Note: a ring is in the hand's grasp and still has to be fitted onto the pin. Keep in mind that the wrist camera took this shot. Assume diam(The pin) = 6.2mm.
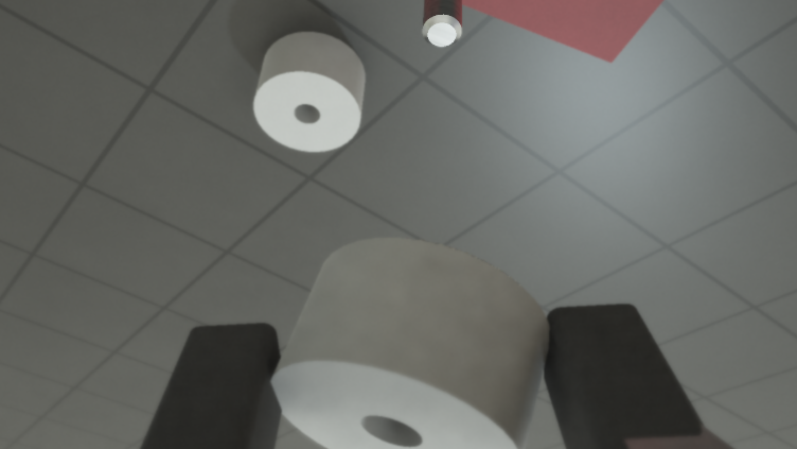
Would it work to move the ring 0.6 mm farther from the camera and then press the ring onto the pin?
No. Tilt the ring's back end 14.1° right, pivoting on its leading end. Then make that move, and guide it straight on.
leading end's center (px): (431,312)
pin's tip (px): (441,34)
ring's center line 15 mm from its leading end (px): (393,426)
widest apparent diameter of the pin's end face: 29 px
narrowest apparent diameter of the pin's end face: 24 px
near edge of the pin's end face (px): (442,22)
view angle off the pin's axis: 37.7°
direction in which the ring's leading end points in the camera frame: [0.31, -0.79, 0.52]
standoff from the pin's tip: 51.9 mm
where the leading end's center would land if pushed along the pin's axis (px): (441,31)
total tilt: 14.1°
